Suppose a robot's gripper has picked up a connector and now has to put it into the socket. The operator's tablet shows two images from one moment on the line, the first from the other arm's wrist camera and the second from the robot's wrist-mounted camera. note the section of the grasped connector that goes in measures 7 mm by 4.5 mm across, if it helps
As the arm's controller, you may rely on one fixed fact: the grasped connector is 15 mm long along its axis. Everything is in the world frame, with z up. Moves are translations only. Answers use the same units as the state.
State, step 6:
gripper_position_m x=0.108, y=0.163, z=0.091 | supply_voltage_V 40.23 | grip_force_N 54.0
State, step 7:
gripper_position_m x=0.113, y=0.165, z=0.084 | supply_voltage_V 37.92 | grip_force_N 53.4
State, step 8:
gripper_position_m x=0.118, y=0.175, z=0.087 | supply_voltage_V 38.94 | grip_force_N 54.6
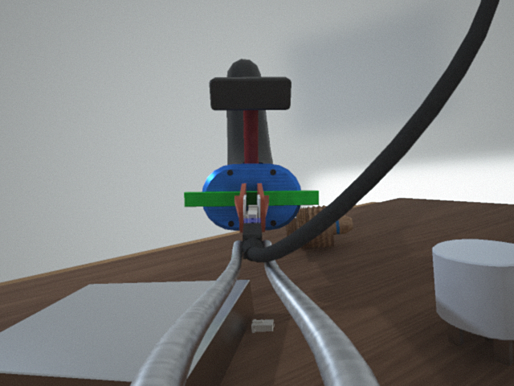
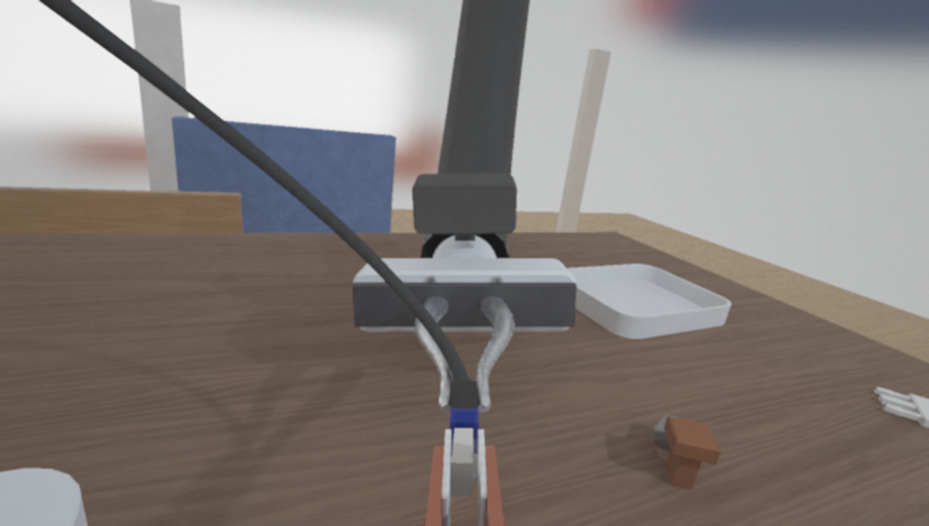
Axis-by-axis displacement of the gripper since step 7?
x=0.005, y=0.010, z=0.003
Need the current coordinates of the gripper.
x=0.118, y=0.175, z=0.087
